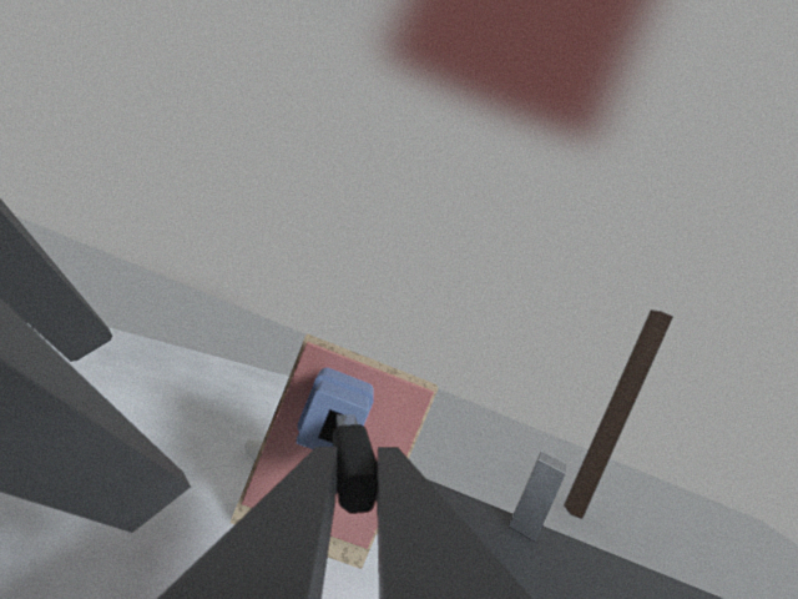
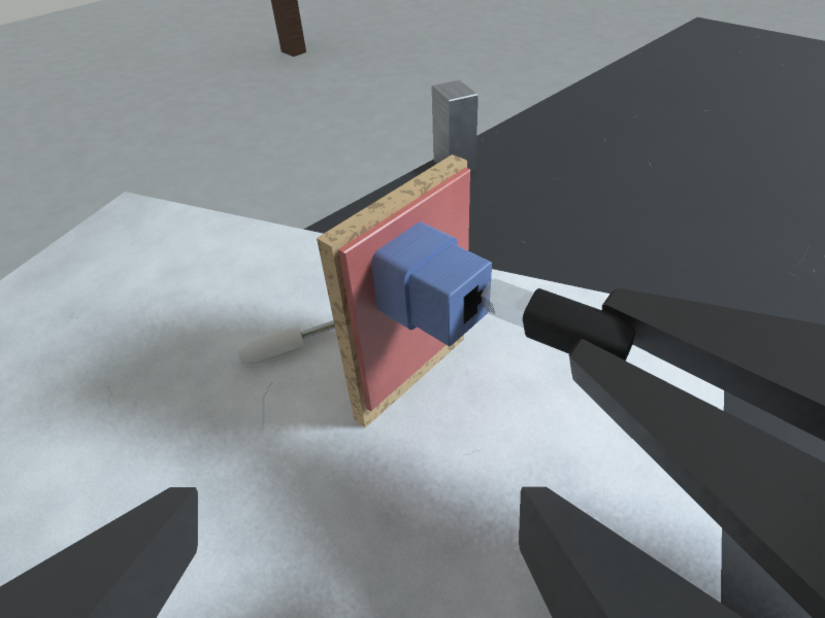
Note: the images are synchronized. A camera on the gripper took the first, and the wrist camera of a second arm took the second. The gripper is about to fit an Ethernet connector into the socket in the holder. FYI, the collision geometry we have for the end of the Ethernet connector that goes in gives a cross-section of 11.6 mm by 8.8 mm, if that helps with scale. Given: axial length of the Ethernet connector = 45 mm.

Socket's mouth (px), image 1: (332, 426)
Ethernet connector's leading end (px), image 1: (345, 428)
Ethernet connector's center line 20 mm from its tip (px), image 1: (351, 453)
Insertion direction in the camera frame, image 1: [-0.06, -0.08, 0.99]
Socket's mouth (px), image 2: (470, 305)
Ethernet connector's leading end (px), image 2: (487, 296)
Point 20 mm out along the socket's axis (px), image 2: (523, 333)
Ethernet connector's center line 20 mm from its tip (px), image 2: (546, 318)
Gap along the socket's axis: 2.8 mm
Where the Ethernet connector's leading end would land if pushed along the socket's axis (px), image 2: (480, 292)
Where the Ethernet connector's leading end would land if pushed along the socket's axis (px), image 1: (346, 426)
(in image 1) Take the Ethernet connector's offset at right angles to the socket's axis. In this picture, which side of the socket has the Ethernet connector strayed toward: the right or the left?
It has strayed toward the right.
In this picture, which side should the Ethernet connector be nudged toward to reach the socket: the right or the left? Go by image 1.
It should be nudged toward the left.
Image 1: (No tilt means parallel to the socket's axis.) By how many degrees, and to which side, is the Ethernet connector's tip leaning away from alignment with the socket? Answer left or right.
9 degrees, left
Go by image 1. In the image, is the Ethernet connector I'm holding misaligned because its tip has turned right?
No
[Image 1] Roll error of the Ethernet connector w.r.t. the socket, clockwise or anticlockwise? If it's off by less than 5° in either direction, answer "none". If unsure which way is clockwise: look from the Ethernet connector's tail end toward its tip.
Anticlockwise
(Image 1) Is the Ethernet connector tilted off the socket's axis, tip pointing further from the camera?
No
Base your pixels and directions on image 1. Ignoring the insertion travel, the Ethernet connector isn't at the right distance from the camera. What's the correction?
Move it farther from the camera.
